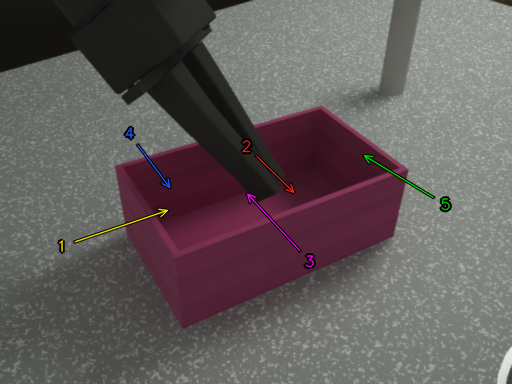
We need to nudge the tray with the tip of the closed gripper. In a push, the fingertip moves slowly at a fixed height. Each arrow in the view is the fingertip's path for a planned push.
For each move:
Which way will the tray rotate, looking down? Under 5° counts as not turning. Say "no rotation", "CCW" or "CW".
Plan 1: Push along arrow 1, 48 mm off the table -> no rotation
